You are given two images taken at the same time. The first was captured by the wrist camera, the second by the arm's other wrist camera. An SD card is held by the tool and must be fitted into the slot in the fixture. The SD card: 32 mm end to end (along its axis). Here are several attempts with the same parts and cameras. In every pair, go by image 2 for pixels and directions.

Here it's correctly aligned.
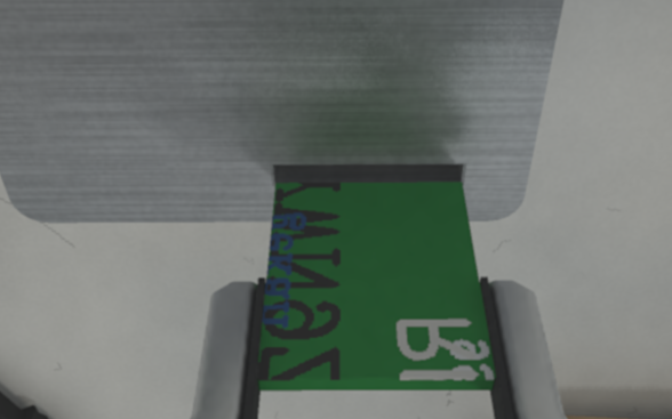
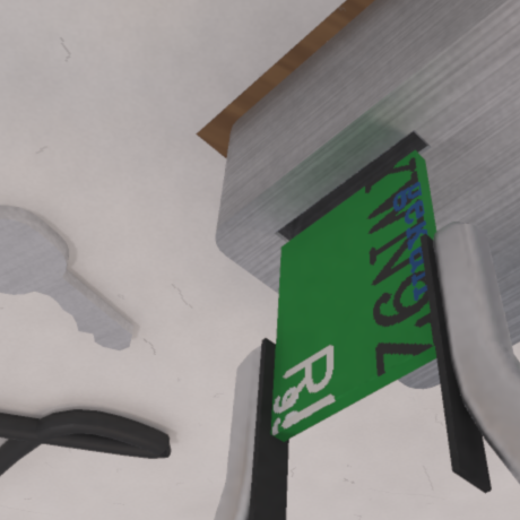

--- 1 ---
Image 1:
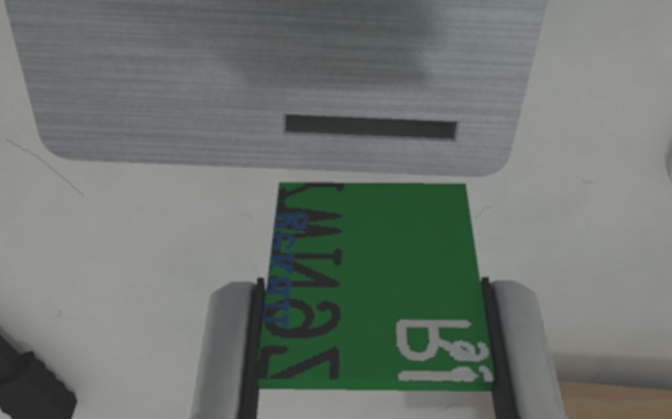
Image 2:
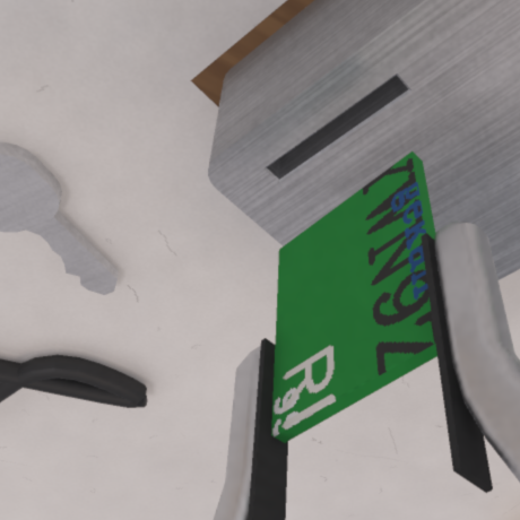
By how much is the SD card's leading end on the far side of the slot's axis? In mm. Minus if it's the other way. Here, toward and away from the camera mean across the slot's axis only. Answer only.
+1

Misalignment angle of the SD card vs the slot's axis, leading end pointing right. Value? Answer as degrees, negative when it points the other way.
-1

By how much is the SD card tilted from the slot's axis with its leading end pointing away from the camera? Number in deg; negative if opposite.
+1

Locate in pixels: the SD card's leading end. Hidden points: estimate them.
(347, 206)

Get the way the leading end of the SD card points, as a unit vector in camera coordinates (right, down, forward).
[-0.01, -0.70, 0.72]

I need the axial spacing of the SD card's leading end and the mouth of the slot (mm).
16

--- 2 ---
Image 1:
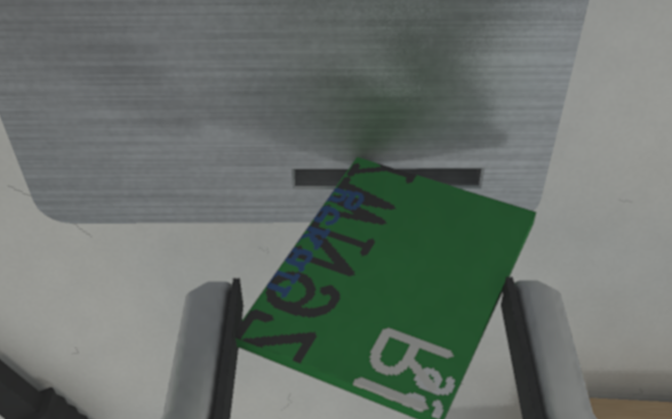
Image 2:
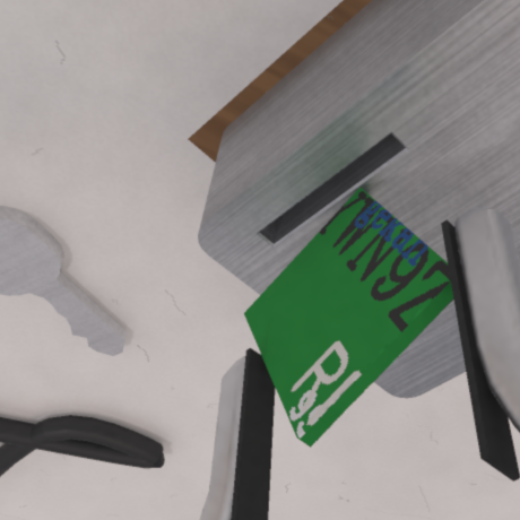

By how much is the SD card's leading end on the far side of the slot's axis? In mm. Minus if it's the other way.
+7

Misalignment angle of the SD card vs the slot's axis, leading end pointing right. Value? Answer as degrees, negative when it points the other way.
-16

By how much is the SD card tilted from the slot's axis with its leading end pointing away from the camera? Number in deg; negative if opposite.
+20

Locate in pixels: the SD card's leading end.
(306, 254)

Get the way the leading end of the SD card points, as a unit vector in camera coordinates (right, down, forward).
[-0.26, -0.39, 0.88]

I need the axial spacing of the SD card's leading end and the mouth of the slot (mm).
5

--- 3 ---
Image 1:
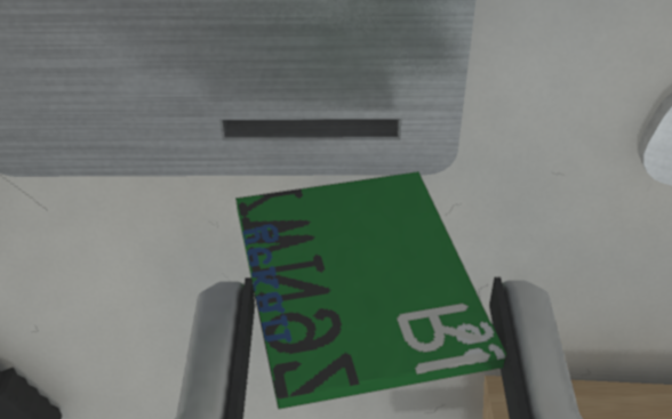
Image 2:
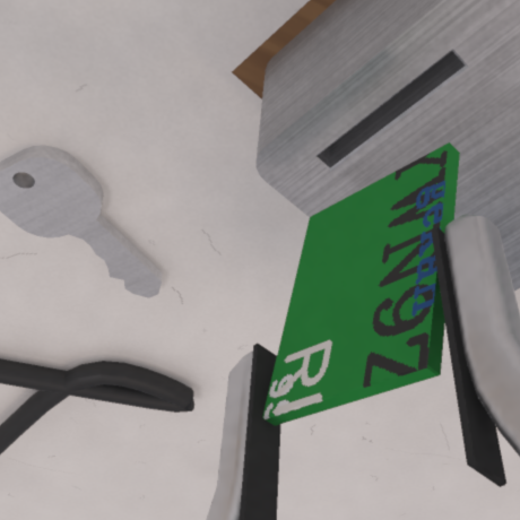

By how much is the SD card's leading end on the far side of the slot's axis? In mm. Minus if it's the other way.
+2

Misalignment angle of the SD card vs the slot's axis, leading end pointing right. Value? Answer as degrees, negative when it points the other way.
+11

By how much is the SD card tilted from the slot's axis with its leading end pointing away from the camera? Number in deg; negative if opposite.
-7

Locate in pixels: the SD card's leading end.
(379, 186)

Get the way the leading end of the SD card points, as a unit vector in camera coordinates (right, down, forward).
[0.17, -0.79, 0.59]

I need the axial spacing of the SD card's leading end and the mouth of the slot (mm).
14

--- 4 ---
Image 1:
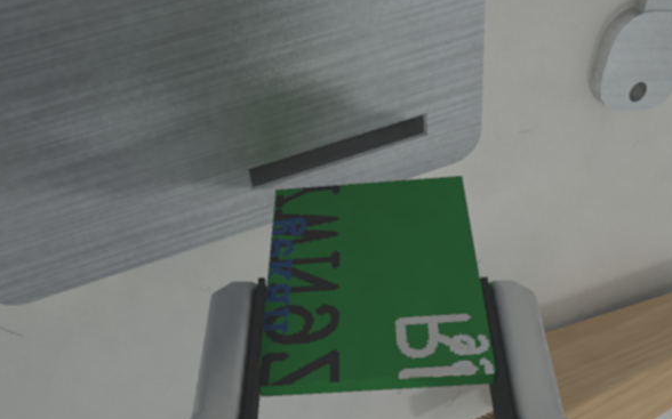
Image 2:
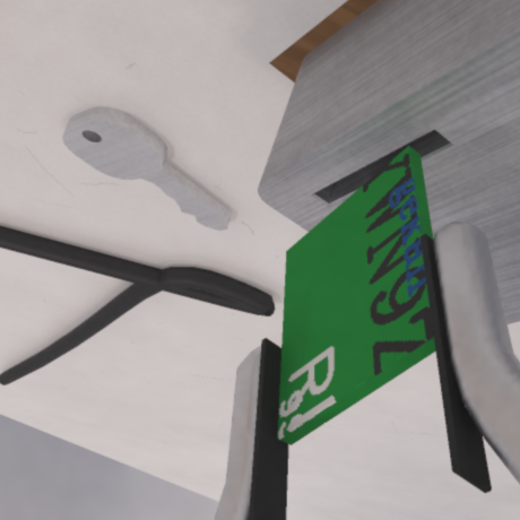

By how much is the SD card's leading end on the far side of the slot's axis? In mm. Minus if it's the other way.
0

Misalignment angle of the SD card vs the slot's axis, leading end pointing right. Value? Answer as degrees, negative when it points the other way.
-11

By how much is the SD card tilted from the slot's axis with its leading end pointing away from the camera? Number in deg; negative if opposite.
+19

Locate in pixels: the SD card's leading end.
(349, 204)

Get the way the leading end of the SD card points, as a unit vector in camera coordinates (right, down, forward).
[0.00, -0.71, 0.71]

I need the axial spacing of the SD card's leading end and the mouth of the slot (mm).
6
